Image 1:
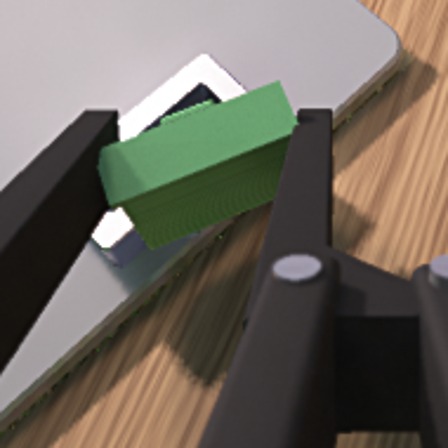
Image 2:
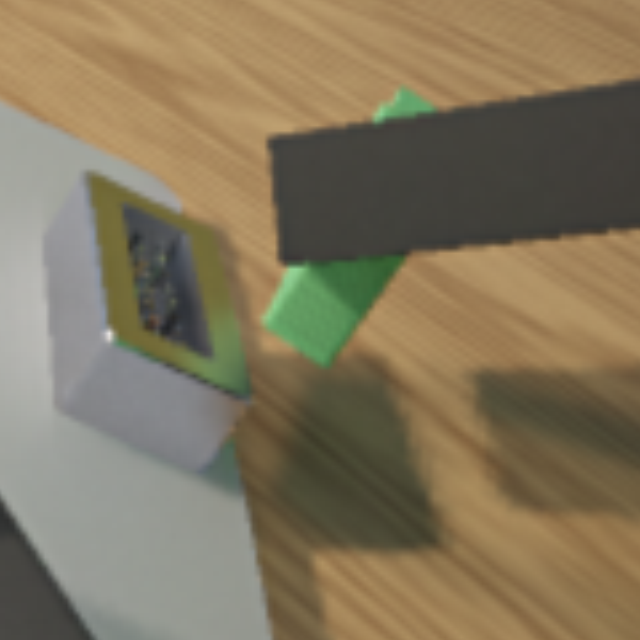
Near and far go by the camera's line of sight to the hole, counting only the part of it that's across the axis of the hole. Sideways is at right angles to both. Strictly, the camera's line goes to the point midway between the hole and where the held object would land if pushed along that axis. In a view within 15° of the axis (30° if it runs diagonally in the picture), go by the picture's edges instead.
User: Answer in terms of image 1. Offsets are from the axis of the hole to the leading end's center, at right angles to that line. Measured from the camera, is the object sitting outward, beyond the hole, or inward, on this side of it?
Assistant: Inward
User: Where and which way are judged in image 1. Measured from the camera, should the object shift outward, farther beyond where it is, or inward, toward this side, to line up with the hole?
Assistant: Outward
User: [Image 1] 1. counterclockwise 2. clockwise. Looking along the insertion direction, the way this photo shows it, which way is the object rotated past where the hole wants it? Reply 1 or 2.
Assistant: 2
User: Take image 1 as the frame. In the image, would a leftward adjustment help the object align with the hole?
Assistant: Yes
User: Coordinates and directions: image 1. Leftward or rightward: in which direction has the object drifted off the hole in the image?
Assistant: Rightward
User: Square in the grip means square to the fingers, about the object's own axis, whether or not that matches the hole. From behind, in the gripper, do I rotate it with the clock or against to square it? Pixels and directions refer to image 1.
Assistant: with
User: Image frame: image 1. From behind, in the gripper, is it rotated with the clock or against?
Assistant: against
